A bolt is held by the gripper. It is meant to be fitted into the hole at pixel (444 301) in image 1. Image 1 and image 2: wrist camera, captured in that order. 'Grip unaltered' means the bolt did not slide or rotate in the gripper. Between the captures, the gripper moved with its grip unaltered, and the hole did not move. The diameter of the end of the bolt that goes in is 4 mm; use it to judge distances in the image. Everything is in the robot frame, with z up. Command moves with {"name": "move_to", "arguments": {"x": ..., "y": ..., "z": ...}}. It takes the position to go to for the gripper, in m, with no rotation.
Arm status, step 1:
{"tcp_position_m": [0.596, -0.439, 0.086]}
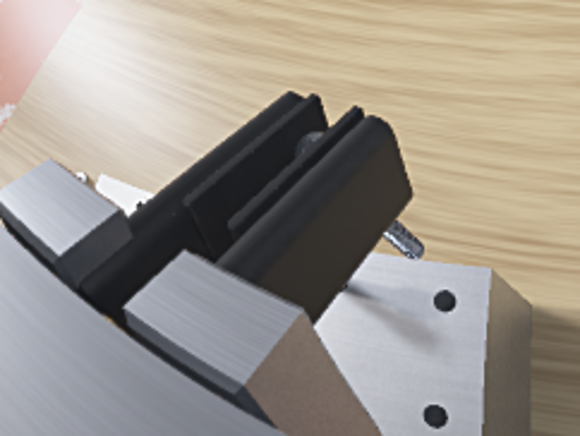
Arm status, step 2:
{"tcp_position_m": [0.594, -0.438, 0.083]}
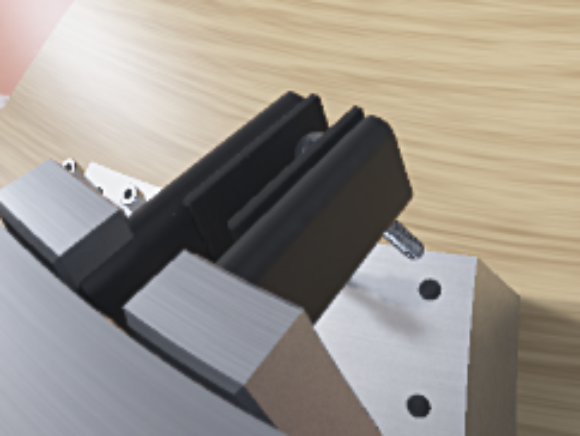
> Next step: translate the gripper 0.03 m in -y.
{"name": "move_to", "arguments": {"x": 0.594, "y": -0.468, "z": 0.083}}
